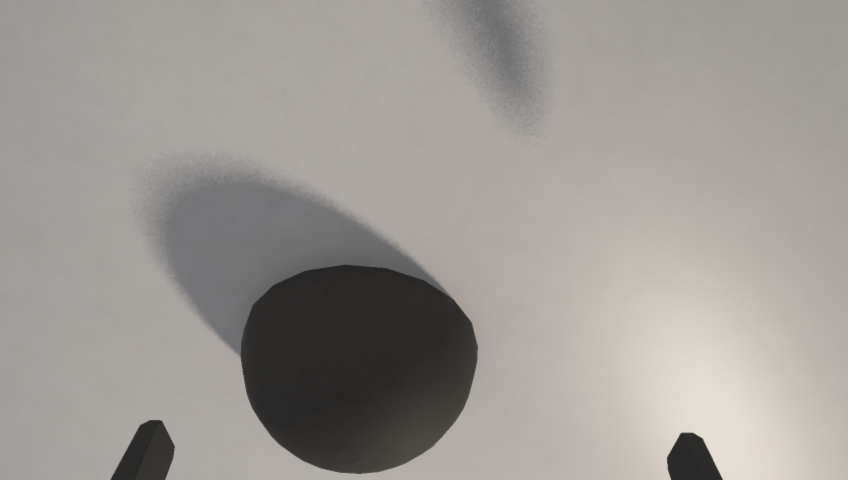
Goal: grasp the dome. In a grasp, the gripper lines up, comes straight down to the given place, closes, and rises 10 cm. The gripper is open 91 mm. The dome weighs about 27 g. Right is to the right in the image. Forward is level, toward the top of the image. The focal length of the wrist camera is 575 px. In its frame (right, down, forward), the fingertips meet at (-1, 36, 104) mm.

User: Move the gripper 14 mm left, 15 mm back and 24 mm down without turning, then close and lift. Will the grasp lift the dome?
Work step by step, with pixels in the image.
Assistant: Open fingertips: (162, 375) and (560, 384)
Their height above the table: 9 mm
Way in: clear.
The fingers overlap it by 19 mm from their tips.
Width at the pads: 51 mm
Once gripped, the pads press on it about 20° from head-on.
Weight: about 27 g
Center of mass: (357, 385), 1 mm horizontally from the middle of where it's gripped
The pads can hold that.
Answer: Yes.
